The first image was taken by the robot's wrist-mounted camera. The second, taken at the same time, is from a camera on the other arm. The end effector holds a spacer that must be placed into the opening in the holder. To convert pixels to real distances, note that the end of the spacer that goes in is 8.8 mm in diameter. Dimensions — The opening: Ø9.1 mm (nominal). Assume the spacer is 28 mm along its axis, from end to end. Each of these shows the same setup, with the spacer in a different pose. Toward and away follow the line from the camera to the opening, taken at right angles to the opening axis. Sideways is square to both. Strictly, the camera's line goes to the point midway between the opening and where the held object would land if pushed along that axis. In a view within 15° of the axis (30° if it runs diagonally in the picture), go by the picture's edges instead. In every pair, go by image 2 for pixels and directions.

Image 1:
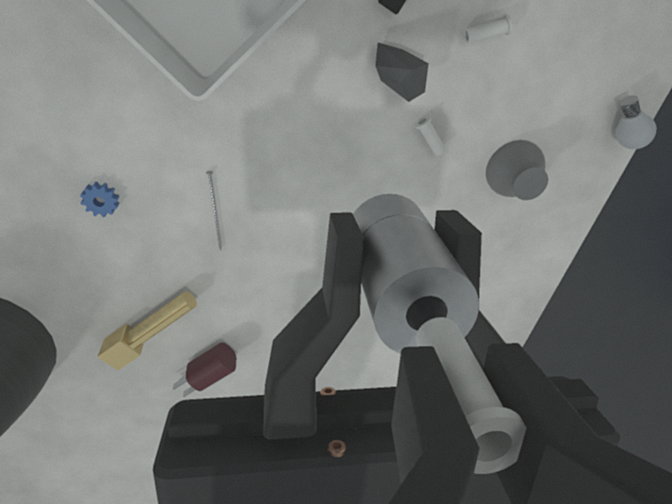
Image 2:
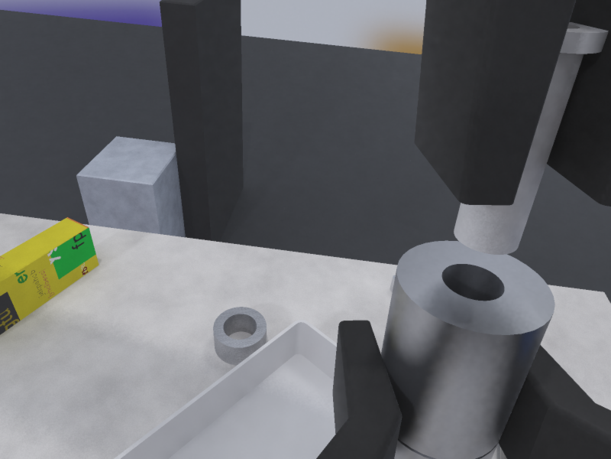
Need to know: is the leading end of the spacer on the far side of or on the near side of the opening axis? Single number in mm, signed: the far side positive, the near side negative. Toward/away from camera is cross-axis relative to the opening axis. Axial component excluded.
0
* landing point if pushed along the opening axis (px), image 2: (472, 281)
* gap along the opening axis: 8 mm

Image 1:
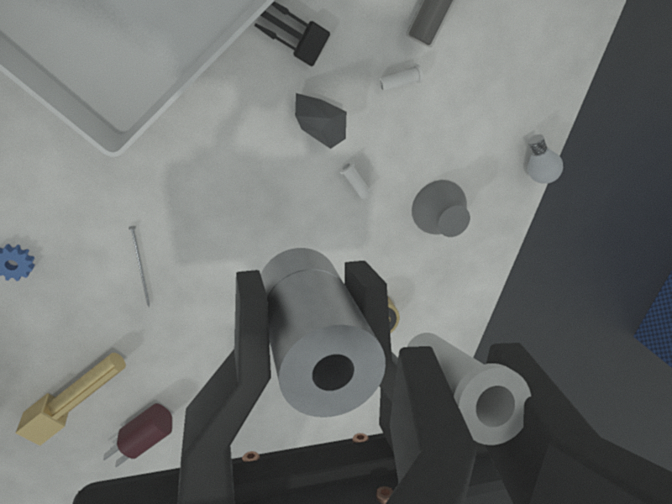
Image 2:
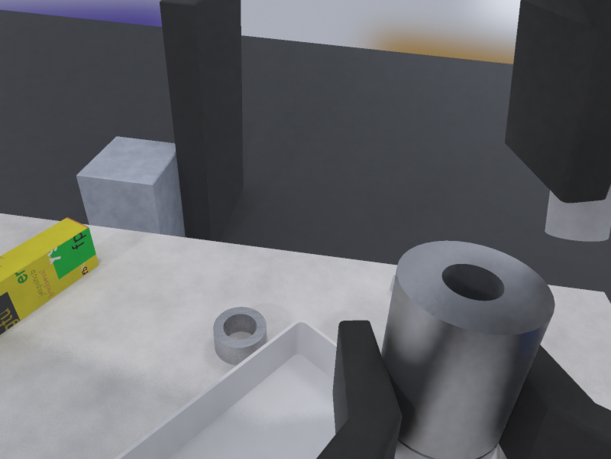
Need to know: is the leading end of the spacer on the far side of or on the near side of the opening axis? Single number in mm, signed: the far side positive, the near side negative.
+15
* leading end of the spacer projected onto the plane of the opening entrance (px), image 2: (565, 260)
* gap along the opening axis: 5 mm

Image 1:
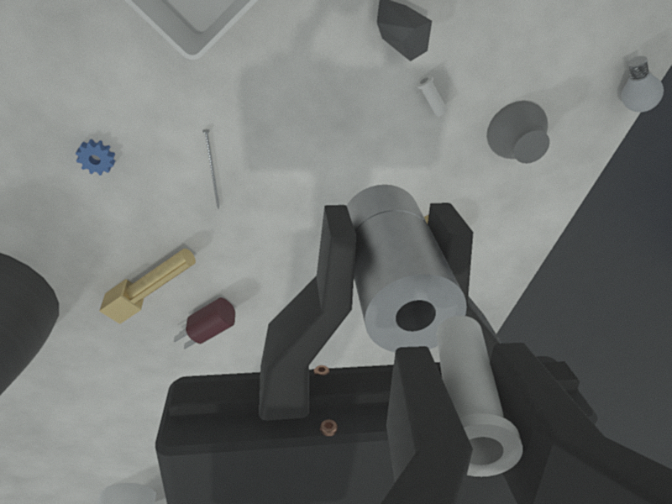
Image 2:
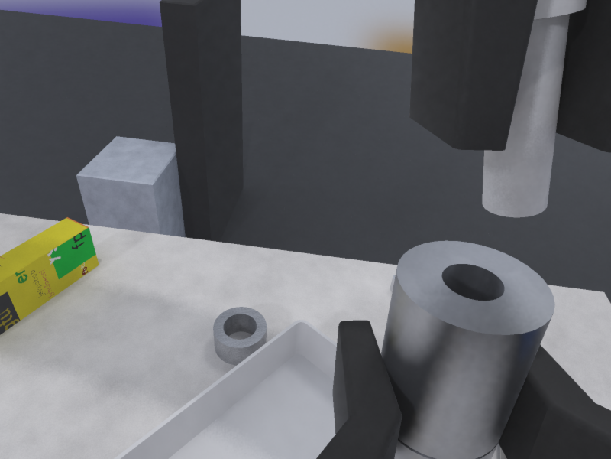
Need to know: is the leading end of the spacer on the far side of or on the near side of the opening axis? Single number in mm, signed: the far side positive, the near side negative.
+7
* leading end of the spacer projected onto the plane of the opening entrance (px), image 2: (494, 263)
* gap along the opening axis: 11 mm
